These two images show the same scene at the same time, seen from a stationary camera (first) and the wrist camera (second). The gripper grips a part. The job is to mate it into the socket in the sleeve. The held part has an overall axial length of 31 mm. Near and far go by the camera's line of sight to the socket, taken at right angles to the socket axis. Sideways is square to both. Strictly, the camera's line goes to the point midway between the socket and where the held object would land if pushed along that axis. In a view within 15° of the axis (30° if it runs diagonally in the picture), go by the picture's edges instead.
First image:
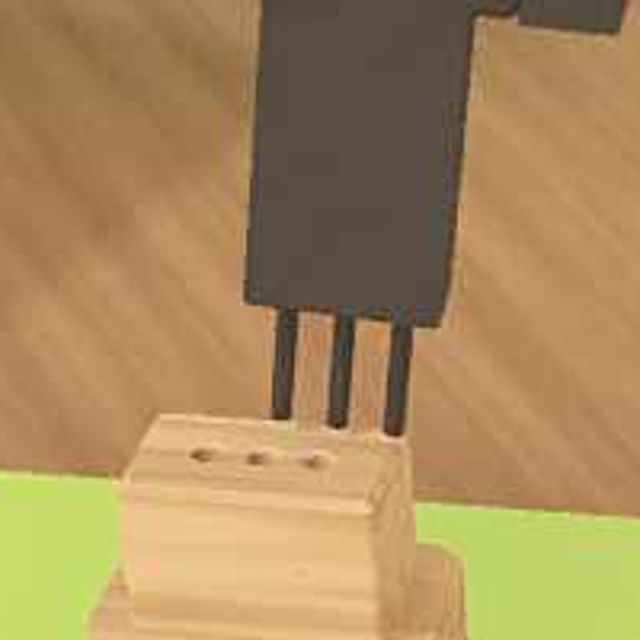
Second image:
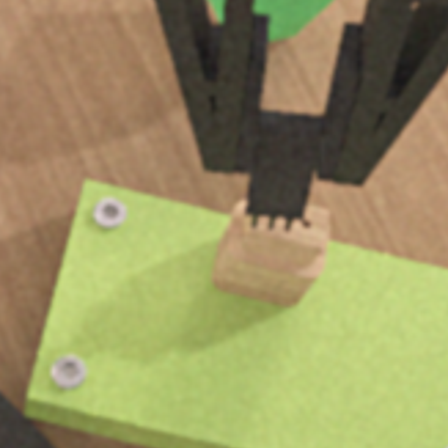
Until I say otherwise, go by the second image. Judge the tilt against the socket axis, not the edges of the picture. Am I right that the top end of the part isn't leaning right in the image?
Yes
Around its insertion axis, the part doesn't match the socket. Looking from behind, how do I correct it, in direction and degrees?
Clockwise by 6°
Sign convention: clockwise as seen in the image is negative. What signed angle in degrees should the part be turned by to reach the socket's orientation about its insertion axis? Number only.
-6
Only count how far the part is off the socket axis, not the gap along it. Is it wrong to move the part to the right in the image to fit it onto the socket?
No
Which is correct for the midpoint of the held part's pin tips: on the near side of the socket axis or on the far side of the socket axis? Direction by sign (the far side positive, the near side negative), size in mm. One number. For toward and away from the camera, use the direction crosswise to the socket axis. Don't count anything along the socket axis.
-3.0
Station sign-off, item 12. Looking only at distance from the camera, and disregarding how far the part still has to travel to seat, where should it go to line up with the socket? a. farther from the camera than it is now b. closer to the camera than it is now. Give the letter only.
a
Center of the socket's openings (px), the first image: (262, 456)
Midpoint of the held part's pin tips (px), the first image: (337, 423)
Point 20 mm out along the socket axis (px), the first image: (225, 49)
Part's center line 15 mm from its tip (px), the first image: (359, 129)
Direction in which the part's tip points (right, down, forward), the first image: [-0.01, 0.76, 0.65]
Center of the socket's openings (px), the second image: (290, 220)
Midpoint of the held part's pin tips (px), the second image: (270, 227)
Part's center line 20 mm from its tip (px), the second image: (283, 164)
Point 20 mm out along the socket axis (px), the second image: (324, 163)
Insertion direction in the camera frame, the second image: [-0.13, 0.47, 0.87]
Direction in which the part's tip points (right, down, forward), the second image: [0.01, 0.51, 0.86]
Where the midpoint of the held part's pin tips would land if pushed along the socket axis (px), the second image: (269, 228)
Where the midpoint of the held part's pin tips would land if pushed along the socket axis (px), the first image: (338, 434)
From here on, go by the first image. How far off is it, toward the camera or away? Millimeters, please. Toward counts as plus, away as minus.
-1.3 mm
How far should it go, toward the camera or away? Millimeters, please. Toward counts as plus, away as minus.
+1.3 mm
